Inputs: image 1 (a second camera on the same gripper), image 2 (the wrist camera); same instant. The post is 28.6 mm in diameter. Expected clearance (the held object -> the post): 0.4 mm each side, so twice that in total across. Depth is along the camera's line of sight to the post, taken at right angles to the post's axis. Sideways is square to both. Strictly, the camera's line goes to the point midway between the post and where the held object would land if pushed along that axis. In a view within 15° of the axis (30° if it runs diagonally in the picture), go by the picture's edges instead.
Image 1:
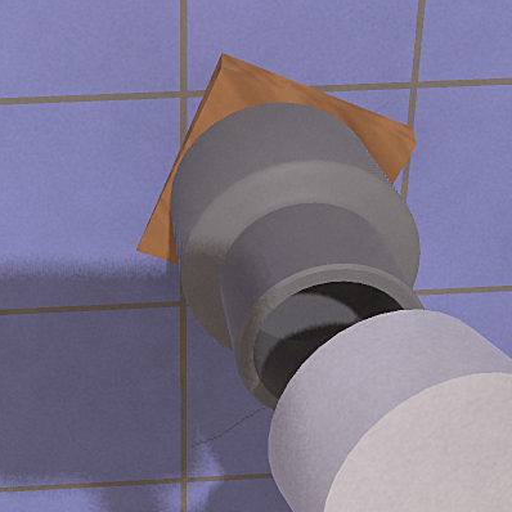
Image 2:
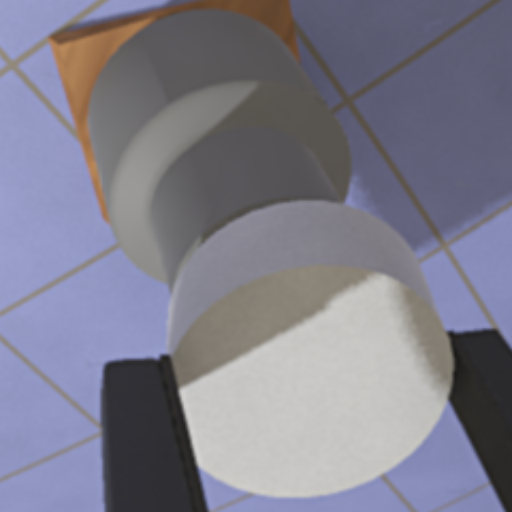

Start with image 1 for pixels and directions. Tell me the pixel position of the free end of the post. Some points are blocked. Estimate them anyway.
[332, 349]
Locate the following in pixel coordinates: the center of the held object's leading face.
[384, 421]
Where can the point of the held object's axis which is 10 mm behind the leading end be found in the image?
[426, 467]
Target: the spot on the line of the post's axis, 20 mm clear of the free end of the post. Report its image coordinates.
[371, 443]
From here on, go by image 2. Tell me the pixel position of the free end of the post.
[272, 283]
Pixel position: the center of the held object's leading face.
[298, 317]
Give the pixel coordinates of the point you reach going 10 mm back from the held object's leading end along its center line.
[305, 363]
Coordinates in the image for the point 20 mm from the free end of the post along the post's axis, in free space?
[312, 380]
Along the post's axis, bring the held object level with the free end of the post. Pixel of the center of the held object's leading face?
[272, 257]
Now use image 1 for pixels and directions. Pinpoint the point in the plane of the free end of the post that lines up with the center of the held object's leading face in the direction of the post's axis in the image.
[358, 362]
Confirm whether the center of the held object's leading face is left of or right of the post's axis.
Right
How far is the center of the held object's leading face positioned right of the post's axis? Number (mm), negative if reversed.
3
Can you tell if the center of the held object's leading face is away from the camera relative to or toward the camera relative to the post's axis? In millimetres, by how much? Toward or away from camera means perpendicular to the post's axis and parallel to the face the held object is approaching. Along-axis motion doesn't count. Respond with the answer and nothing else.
4 mm away
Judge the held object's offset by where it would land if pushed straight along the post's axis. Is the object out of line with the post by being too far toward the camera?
No
